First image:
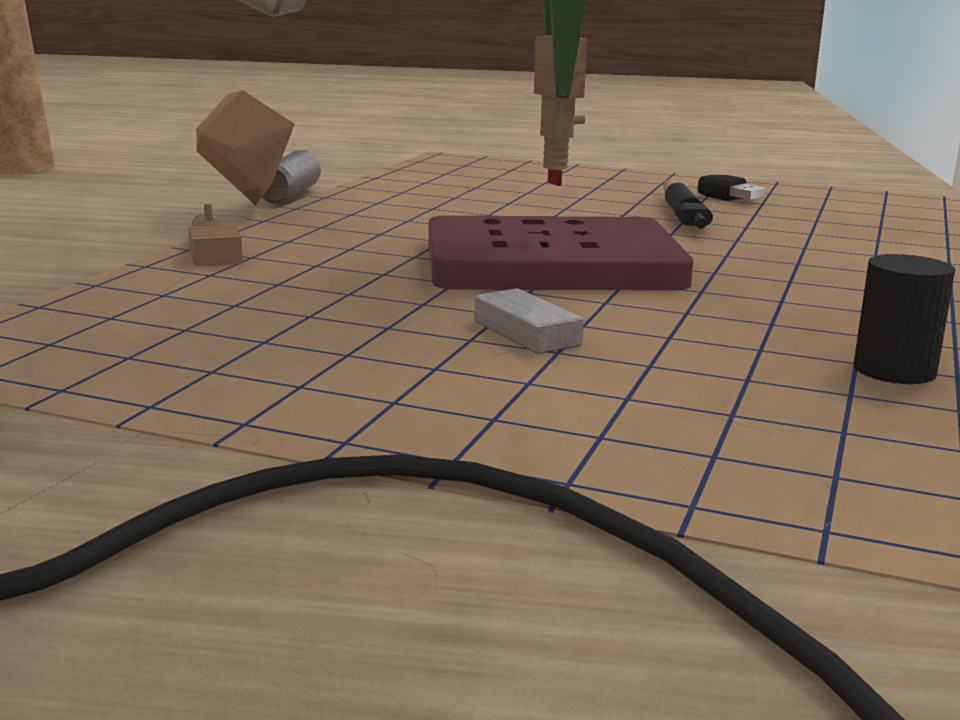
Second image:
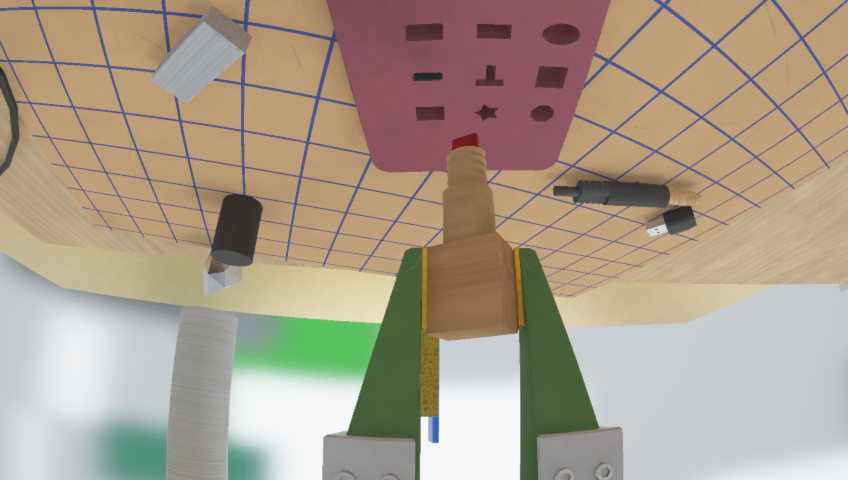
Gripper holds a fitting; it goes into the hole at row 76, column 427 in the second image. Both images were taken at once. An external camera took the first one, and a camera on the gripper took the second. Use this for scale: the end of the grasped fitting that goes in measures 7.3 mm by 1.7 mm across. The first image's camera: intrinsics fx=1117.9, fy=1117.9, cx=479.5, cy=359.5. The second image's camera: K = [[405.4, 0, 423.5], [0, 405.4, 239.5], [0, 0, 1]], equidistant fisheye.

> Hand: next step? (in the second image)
Twist the fitting 27° clockwise, as seen from its tail end. Move the fitting 9.8 mm left and 3.9 mm to the near side. Then guide it straight in.

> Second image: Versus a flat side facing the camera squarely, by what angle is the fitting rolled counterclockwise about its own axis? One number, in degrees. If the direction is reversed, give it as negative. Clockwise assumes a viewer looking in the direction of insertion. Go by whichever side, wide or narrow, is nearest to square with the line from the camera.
23

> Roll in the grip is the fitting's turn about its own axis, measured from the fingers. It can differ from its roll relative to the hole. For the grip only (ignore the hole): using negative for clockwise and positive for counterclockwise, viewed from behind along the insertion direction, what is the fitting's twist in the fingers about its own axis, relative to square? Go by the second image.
29°

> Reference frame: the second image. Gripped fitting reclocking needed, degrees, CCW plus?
-29°

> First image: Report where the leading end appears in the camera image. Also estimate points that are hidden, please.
(554, 184)

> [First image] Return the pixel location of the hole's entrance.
(544, 244)

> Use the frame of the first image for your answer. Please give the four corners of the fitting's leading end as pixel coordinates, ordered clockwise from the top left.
(546, 182), (550, 182), (562, 185), (558, 186)

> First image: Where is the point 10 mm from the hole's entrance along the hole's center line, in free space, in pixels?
(545, 217)

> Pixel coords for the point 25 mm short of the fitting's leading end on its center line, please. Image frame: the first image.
(557, 114)

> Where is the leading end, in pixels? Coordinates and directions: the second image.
(464, 137)

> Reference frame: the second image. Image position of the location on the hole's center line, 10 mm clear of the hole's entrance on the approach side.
(427, 101)

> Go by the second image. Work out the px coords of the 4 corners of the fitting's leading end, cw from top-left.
(451, 140), (476, 132), (478, 135), (454, 143)

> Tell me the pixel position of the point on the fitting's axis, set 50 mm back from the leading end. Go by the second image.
(472, 328)

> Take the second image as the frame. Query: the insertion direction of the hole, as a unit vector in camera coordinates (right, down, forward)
[0.01, -0.91, 0.41]

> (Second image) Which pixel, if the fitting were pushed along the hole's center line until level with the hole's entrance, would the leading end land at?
(461, 85)

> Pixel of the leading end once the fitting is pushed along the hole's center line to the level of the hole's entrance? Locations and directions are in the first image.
(551, 238)

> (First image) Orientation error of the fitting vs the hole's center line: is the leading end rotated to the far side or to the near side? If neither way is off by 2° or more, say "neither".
neither
